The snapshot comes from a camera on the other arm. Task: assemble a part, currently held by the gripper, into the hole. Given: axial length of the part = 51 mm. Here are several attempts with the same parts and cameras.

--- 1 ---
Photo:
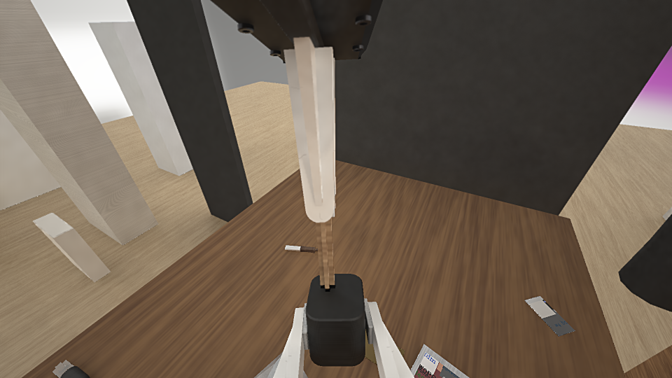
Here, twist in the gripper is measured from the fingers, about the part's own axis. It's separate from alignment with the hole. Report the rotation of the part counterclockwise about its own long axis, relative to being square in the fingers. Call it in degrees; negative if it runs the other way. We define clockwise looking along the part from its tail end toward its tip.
0
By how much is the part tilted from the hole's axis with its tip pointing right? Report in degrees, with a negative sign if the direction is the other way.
0
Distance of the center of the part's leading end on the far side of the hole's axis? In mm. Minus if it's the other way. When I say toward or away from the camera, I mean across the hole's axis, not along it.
0
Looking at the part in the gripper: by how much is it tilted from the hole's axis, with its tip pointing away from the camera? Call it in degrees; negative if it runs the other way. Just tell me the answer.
0

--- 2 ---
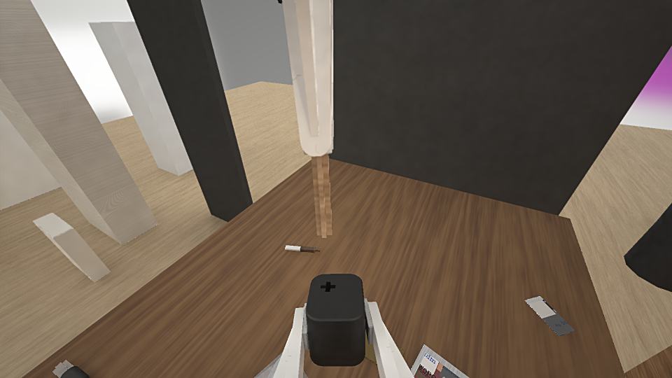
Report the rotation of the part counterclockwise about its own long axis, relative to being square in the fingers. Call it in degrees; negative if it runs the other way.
0
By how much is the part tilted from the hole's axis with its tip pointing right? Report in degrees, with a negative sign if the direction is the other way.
0
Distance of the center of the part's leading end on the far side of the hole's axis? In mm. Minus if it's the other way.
0
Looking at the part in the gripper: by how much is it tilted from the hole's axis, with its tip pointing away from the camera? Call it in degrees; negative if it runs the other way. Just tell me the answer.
0

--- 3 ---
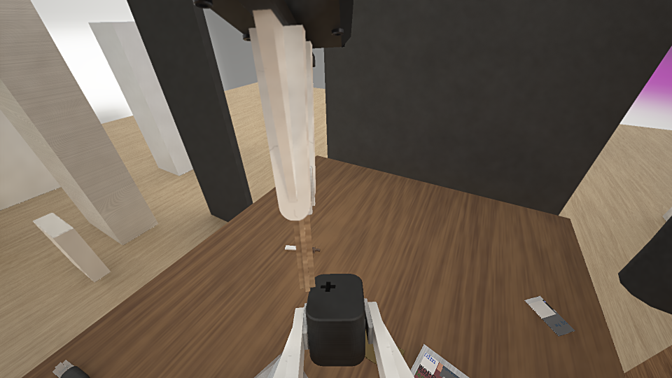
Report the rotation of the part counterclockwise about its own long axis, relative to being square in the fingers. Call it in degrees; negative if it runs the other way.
10
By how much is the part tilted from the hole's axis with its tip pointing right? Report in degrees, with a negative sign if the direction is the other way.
0
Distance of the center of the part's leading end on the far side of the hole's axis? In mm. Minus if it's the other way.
-6
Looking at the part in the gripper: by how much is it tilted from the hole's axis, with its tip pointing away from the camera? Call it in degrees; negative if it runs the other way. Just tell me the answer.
0

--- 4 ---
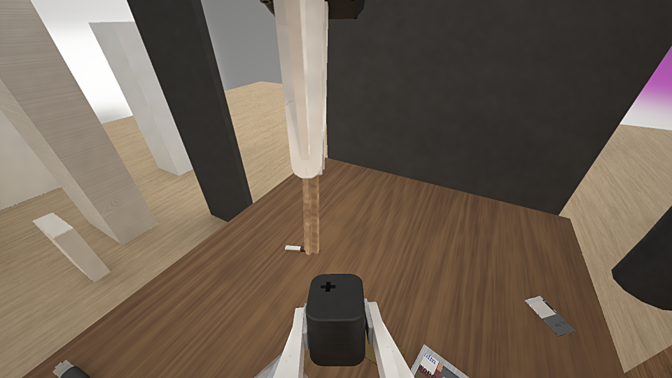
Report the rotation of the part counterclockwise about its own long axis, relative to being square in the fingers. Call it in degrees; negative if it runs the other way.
-24
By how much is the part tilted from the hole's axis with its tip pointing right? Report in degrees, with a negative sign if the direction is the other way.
-3
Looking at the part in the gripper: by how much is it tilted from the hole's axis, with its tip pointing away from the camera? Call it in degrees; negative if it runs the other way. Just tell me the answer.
1

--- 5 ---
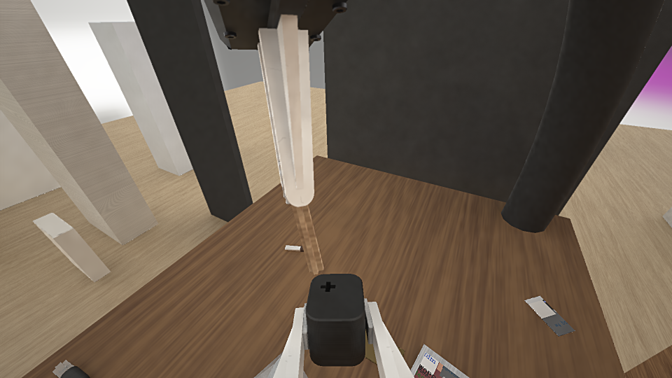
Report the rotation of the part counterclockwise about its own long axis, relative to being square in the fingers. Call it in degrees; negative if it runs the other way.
-20
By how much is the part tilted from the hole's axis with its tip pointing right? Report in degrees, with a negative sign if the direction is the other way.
9
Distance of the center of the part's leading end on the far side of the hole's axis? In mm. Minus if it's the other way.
2

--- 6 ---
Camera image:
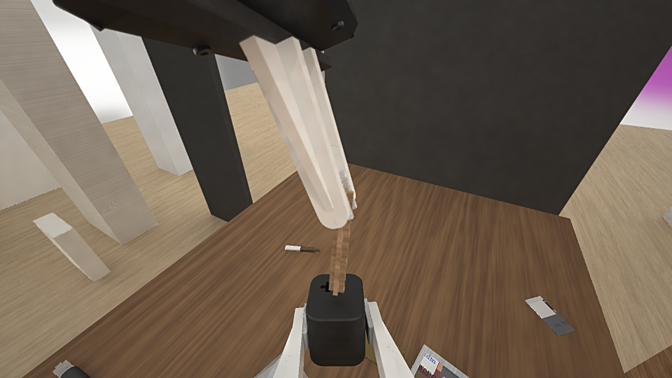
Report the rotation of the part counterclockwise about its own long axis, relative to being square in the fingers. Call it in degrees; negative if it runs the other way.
1
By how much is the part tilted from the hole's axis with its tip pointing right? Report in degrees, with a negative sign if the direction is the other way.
-6
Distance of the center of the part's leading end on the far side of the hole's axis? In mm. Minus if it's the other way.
-8
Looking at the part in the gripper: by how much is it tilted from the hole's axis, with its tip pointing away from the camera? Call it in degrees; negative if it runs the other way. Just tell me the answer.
3
